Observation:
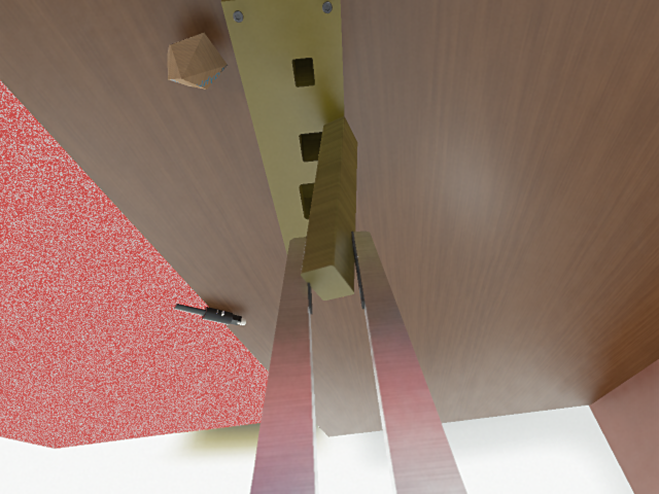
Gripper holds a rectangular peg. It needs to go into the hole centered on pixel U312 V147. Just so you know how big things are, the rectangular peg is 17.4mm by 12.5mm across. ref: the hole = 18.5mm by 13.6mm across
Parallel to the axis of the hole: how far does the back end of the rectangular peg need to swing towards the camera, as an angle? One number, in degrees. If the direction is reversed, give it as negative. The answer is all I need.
-3

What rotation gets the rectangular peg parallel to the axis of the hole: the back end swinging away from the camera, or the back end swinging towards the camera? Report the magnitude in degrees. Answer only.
away, 3°

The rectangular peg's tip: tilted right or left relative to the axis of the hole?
right

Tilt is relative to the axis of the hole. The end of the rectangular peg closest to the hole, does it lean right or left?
It leans right.

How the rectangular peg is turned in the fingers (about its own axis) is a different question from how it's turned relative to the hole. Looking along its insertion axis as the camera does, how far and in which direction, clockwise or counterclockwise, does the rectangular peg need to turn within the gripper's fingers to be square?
It needs to turn 23° clockwise in the fingers.

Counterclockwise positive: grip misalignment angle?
+23°

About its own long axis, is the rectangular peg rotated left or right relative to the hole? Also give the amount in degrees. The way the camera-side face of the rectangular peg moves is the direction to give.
left, 23°

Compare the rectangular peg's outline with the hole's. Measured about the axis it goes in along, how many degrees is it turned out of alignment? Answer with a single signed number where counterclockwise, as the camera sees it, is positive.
+23 degrees

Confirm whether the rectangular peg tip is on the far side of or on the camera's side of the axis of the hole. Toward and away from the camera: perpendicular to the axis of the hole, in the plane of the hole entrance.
camera's side

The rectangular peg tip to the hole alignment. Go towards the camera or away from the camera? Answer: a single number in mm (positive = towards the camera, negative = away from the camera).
-9

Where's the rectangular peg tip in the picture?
[340, 134]

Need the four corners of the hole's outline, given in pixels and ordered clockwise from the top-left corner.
[298, 134], [323, 131], [326, 160], [302, 162]

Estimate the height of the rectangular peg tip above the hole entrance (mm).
4 mm

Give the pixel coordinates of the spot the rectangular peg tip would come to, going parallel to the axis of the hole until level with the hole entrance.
[339, 130]

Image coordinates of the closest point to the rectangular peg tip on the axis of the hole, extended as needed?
[313, 152]

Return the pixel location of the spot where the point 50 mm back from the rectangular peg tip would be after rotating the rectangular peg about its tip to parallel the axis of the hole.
[351, 199]
